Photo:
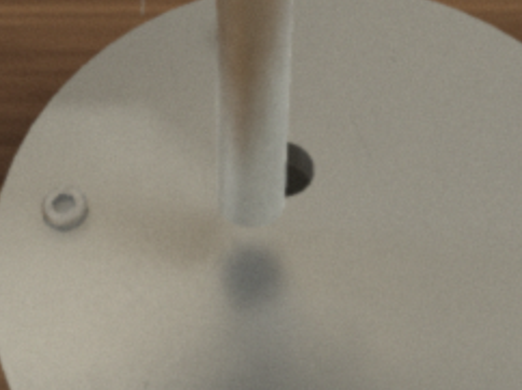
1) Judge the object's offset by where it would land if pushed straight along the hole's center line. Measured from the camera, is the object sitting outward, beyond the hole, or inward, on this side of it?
Inward

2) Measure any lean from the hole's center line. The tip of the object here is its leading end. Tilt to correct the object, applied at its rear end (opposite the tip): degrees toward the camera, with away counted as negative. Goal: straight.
11°

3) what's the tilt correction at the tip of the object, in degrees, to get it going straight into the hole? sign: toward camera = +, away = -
-11°

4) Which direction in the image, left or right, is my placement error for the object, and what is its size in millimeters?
Left, 3.3 mm

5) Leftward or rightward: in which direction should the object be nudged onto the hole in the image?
Rightward

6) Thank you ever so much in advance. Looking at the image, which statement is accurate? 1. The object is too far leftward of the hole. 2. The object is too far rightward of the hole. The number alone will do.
1
